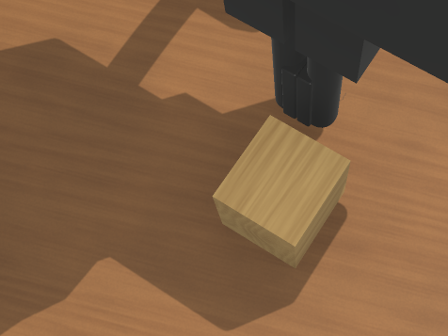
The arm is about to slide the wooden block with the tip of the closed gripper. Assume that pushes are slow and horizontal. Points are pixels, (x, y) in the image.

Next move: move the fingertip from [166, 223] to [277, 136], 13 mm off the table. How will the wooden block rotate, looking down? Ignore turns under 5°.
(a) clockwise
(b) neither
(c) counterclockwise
a
